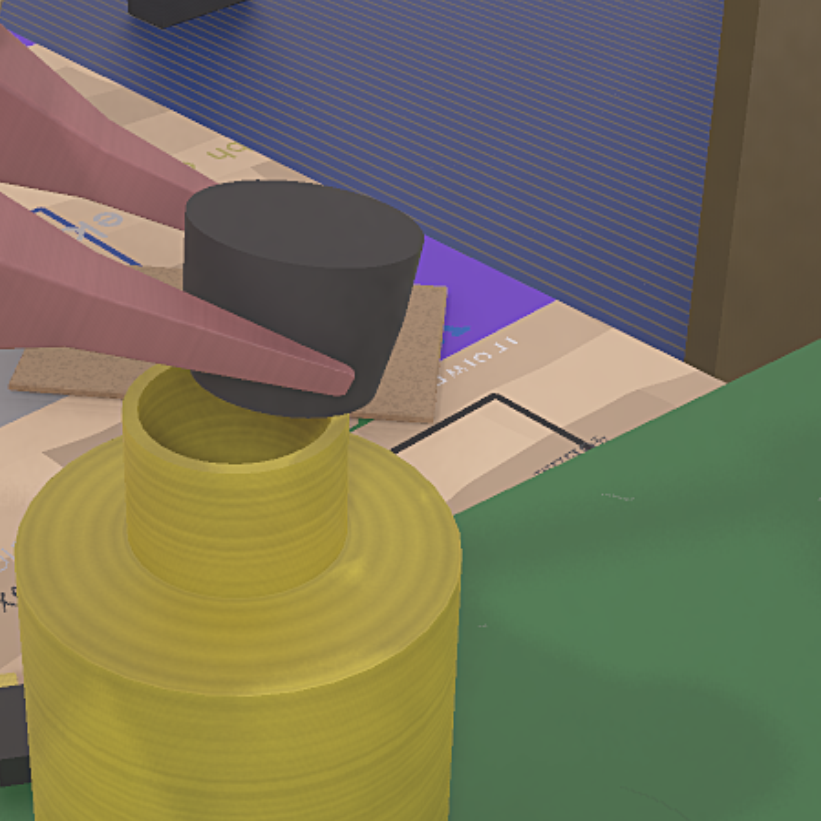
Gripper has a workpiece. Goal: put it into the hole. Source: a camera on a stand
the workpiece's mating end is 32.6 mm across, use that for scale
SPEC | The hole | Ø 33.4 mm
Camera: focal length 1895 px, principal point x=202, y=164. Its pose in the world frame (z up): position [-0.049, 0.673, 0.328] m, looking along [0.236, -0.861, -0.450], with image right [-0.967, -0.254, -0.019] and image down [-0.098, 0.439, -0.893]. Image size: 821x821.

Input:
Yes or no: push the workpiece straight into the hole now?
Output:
No. Tilt the workpiece's upper end 8 degrees left and 8 degrees towards the camera, pivoting on its leading end. Move the workpiece 7.5 mm left and 33.3 mm away from the camera. Then guide it straight in.
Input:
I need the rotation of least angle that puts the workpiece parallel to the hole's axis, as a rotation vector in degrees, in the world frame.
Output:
[-10, 6, 0]
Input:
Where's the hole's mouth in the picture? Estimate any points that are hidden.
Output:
x=235, y=406
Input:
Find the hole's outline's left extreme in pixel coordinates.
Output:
x=137, y=406
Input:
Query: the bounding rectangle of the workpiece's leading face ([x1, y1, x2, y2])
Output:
[189, 334, 376, 418]
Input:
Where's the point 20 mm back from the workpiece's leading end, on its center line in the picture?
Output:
x=300, y=249
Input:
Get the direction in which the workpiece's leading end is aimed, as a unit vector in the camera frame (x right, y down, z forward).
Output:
[-0.12, 0.94, 0.32]
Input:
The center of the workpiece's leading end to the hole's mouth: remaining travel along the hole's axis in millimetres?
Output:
28.0 mm
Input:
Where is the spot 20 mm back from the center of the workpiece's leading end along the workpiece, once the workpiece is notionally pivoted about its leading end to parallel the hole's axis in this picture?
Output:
x=282, y=256
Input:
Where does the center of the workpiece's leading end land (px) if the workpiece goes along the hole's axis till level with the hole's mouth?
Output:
x=282, y=527
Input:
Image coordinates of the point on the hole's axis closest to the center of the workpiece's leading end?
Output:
x=233, y=262
